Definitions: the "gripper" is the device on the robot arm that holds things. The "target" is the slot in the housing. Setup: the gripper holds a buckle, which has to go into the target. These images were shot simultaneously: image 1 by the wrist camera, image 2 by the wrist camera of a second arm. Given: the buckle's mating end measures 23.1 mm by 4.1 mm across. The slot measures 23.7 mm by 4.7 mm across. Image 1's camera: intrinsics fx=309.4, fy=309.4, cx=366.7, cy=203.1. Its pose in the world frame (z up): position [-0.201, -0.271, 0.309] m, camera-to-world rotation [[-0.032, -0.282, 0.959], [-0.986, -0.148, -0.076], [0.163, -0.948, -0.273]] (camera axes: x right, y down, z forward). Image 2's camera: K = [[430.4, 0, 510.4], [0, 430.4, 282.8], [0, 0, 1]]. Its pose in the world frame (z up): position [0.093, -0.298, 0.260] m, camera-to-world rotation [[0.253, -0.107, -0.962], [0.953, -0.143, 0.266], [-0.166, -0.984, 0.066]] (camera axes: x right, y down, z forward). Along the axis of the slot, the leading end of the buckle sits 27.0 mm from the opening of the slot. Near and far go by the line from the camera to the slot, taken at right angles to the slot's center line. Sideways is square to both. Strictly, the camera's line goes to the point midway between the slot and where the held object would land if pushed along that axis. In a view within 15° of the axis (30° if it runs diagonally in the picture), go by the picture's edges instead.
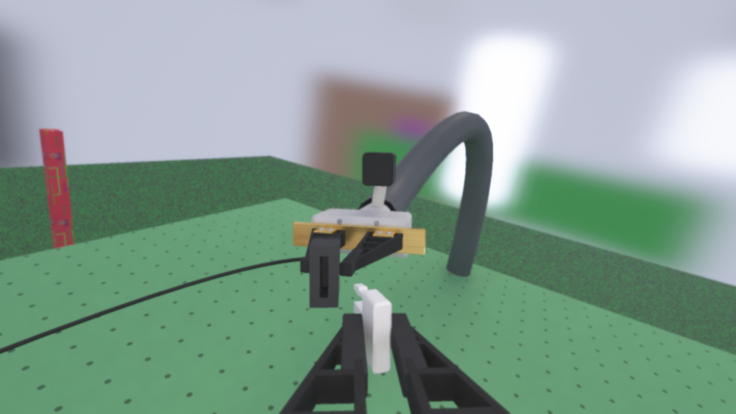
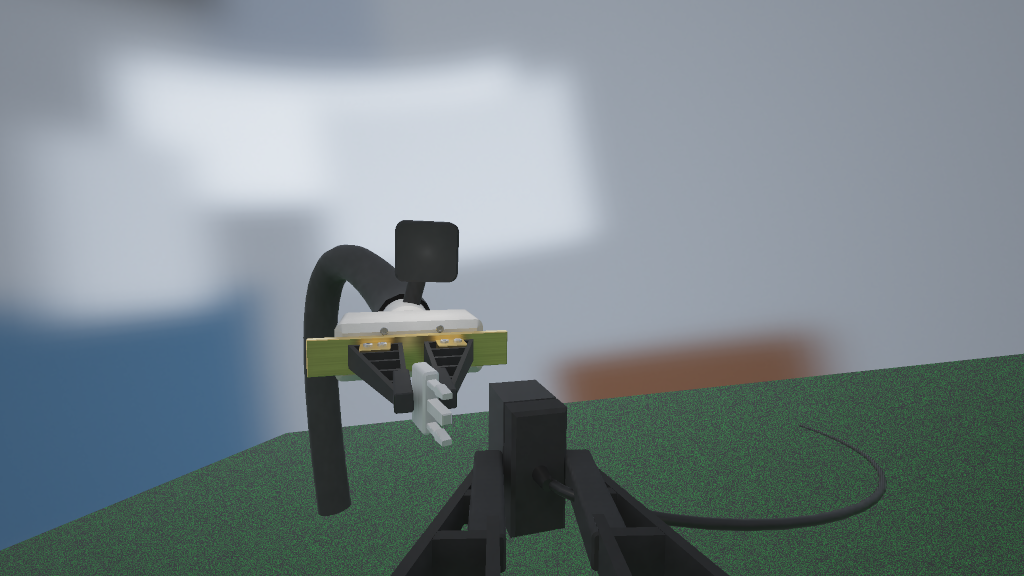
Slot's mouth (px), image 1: [324, 277]
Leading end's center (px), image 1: [357, 305]
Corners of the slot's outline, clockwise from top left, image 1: [319, 256], [328, 256], [328, 298], [319, 298]
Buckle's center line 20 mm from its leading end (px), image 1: [371, 324]
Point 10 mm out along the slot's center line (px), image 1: [322, 283]
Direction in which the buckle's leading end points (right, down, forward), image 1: [-0.31, -0.06, 0.95]
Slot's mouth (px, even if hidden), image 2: [512, 433]
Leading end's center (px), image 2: [447, 419]
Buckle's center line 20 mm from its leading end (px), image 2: [429, 401]
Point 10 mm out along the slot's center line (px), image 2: [504, 421]
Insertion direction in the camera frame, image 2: [0.28, 0.07, -0.96]
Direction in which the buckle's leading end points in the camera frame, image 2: [0.51, 0.12, -0.85]
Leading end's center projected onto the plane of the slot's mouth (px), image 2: [458, 451]
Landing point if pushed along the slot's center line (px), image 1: [356, 284]

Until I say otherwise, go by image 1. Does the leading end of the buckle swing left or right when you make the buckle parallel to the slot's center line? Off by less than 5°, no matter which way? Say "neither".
Right

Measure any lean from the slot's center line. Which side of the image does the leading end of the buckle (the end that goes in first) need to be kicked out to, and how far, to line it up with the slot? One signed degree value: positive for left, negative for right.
-14°

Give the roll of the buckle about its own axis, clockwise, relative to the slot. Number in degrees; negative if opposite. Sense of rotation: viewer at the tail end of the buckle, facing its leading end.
0

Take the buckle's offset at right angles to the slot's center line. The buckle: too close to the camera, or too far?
Too far

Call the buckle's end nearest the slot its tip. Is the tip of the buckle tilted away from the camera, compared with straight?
Yes

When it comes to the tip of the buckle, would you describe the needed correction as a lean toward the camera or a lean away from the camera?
Toward
